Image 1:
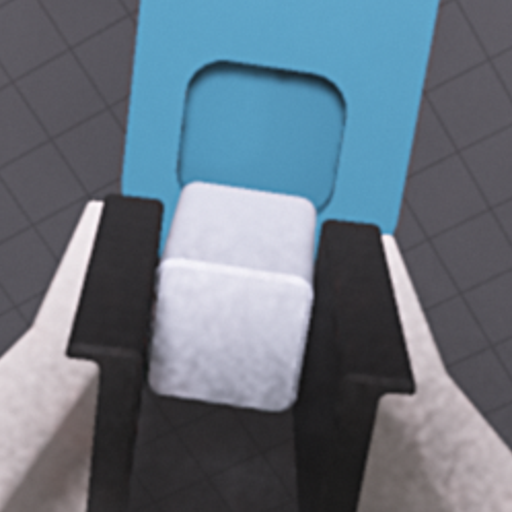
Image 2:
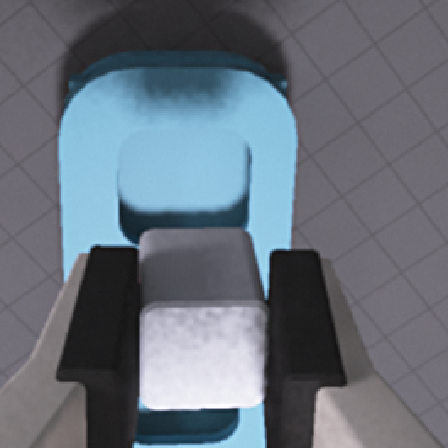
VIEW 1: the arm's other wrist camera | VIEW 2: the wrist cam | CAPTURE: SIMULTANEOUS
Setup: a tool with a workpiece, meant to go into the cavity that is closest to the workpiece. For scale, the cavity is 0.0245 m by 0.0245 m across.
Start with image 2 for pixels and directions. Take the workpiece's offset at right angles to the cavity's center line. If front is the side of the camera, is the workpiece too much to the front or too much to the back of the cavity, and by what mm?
Too much to the front, 1 mm.

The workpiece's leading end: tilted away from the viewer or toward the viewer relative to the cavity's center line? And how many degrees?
0°

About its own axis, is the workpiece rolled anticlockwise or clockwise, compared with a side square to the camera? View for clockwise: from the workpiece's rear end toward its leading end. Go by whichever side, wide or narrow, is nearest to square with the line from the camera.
Clockwise

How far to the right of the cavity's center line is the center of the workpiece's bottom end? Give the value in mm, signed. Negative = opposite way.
0

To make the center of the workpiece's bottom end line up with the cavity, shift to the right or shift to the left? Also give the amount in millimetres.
0 mm
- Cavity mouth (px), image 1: (260, 142)
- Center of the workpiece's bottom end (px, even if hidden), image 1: (241, 249)
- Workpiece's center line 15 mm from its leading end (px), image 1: (231, 309)
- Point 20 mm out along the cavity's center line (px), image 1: (250, 196)
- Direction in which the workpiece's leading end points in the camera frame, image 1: [0.07, -0.32, 0.95]
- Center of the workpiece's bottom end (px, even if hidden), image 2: (195, 276)
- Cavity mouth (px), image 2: (184, 189)
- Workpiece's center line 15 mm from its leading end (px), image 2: (201, 331)
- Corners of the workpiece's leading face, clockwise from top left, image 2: (143, 230), (248, 229), (244, 319), (143, 321)
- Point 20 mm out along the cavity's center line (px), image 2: (190, 241)
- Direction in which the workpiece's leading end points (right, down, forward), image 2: [-0.08, -0.38, 0.92]
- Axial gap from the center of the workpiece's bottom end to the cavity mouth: 34 mm
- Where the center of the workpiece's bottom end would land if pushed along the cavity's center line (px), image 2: (184, 183)
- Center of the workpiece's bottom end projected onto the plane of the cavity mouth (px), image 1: (259, 150)
